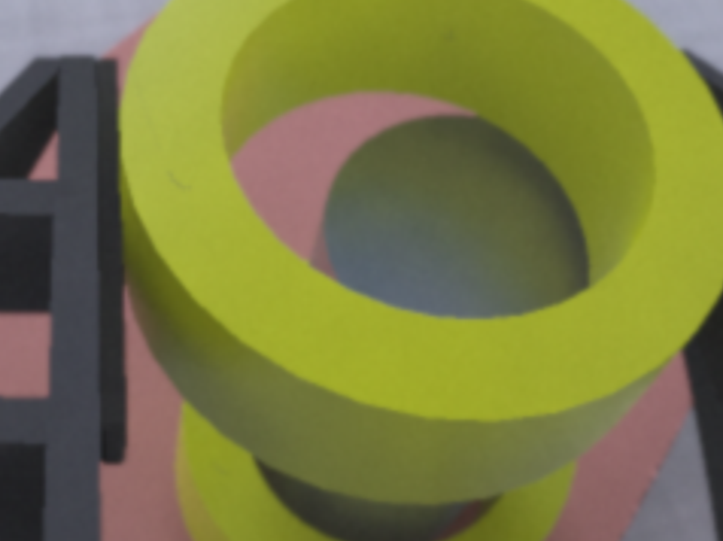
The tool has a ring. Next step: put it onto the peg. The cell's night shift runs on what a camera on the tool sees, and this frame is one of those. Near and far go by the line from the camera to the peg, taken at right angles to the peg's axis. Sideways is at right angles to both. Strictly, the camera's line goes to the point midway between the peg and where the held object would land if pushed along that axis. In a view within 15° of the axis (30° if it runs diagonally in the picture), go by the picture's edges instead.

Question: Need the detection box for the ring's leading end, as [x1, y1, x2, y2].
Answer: [122, 39, 664, 505]
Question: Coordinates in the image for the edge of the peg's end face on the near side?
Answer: (426, 361)
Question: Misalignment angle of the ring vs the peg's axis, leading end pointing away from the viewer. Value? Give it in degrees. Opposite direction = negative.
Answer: +0.4
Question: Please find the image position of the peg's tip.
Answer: (479, 234)
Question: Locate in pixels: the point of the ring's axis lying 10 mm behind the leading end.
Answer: (439, 139)
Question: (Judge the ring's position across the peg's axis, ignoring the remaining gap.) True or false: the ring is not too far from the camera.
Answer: True
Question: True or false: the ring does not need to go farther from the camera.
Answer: False
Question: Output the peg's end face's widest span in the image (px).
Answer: 311 px
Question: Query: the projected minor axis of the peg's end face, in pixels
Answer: 250 px
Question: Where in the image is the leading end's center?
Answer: (404, 238)
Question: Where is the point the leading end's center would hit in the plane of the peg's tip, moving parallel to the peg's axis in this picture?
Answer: (400, 249)
